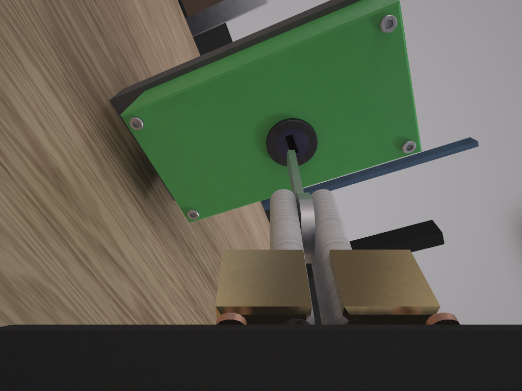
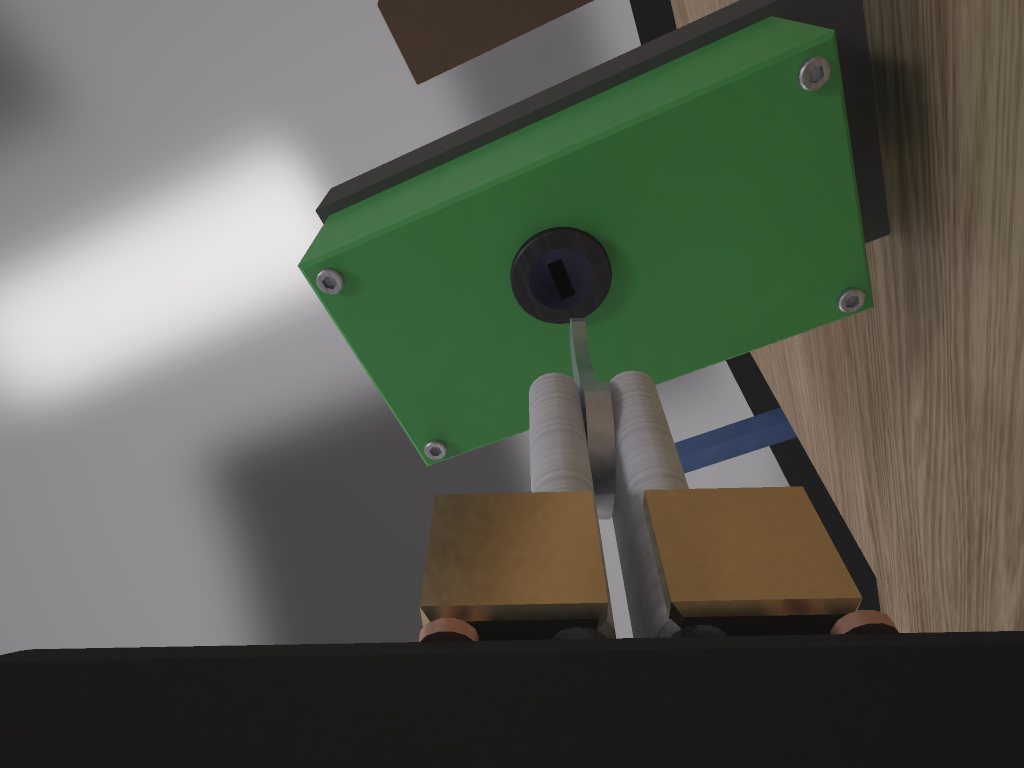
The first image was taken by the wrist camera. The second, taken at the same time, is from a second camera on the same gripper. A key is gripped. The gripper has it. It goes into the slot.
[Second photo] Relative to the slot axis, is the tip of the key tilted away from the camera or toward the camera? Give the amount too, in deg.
Away, 2 degrees

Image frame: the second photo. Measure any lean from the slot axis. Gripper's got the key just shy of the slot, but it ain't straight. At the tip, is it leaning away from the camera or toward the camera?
Away
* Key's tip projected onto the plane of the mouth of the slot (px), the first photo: [288, 138]
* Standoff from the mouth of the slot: 16 mm
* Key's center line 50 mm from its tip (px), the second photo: [599, 481]
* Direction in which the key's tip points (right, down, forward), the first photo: [-0.02, -0.58, 0.81]
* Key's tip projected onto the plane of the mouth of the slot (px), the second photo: [568, 290]
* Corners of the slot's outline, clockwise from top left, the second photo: [546, 264], [561, 258], [575, 294], [561, 299]

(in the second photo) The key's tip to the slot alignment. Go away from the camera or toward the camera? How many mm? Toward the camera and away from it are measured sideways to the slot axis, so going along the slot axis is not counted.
Toward, 3 mm

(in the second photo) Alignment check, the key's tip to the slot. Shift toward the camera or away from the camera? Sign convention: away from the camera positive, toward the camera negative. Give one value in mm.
-3
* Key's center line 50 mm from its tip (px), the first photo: [306, 245]

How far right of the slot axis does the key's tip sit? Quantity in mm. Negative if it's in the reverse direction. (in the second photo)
1

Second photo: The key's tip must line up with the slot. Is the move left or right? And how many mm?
Left, 1 mm

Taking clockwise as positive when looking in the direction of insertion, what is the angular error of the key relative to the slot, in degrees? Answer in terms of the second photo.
21°

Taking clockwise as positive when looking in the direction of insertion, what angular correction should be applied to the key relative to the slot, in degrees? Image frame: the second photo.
-21°
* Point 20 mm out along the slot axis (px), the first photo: [294, 167]
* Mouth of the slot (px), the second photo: [561, 279]
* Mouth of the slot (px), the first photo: [291, 144]
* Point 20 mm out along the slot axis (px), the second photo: [570, 321]
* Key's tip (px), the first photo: [290, 155]
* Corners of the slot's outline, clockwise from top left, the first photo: [284, 136], [292, 134], [298, 152], [291, 154]

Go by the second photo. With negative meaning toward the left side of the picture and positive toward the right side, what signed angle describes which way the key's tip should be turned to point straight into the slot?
-2°

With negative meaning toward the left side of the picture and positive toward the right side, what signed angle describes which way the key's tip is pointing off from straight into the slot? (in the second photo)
+2°
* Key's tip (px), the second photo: [576, 323]

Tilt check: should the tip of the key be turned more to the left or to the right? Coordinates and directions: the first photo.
right

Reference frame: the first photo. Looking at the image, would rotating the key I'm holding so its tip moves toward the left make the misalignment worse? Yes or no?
Yes
